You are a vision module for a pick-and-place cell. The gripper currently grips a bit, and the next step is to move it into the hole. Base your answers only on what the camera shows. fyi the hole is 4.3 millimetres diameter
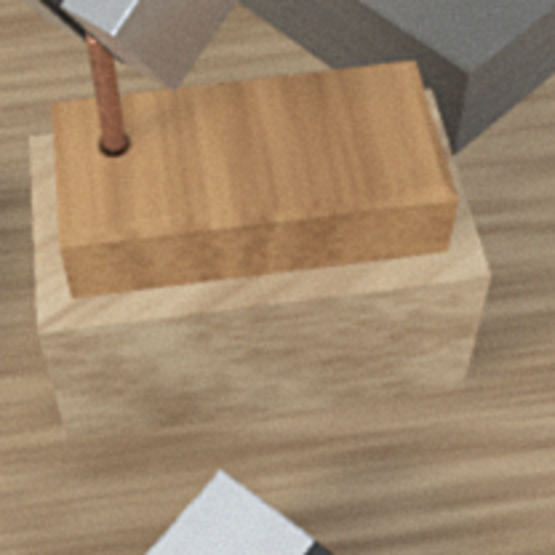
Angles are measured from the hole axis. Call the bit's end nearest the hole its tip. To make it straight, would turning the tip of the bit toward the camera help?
Yes

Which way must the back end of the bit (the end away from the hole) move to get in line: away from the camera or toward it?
Away from the camera
